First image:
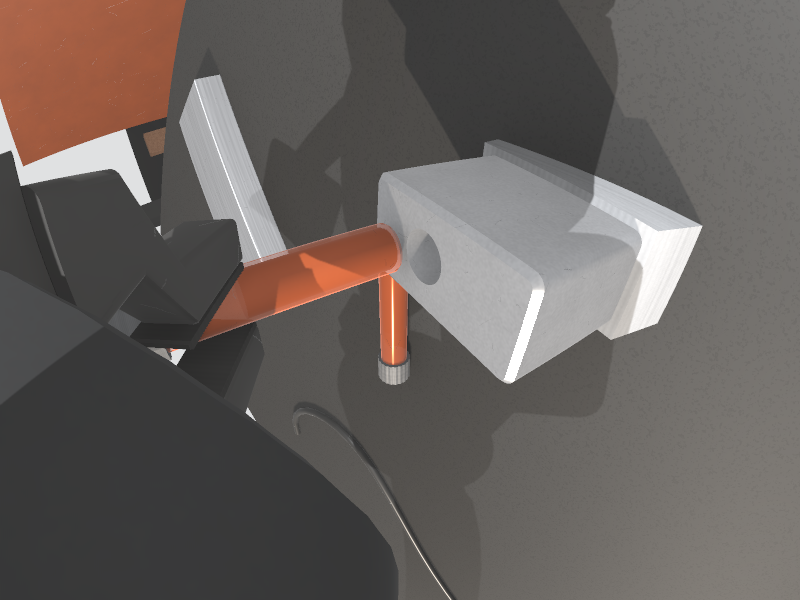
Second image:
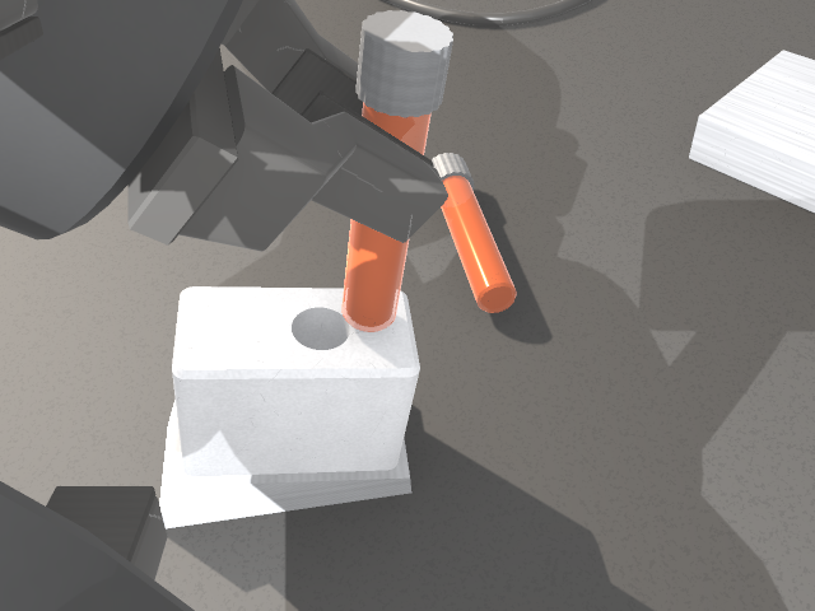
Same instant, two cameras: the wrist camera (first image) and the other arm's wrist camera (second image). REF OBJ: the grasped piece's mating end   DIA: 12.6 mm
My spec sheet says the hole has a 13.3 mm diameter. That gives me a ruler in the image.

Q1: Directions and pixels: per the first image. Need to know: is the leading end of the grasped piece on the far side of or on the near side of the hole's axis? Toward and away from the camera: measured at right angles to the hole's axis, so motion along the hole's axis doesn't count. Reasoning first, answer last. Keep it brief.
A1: The first image: tip at [389, 246], hole at [423, 257]
The second image: tip at [368, 314], hole at [320, 328]
Let g be the gap along the axis, d the offset away from the first image's camera, and s the offset downward in the first image
s ≈ -4.6 mm
In the first image it looks 7.0 mm out along the axis: 0.85 g + 0.53 d + 0.02 s = 7.0
In the second image it looks 10.6 mm across the axis (right is positive): 0.72 d - 0.7 s = 10.6
Solving: g = 2.0 mm, d = 10.2 mm
So: Far side
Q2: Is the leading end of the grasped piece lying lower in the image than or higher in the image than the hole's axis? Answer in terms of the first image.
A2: Higher
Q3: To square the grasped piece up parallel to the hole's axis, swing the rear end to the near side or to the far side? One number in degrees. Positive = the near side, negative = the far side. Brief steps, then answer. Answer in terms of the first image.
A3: If it were straight, the grasped piece would be seen about 62° from end-on
It's seen about 62° from end-on
Its rear end leans 62 - 62 = 0°
So: 0
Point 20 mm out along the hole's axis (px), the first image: [343, 282]
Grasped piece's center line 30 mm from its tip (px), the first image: [273, 284]
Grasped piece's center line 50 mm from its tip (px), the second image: [394, 125]
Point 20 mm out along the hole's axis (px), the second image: [326, 263]
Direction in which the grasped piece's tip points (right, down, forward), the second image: [-0.13, 0.71, 0.69]
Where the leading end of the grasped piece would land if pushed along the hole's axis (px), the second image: [367, 319]
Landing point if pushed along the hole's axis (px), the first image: [396, 244]
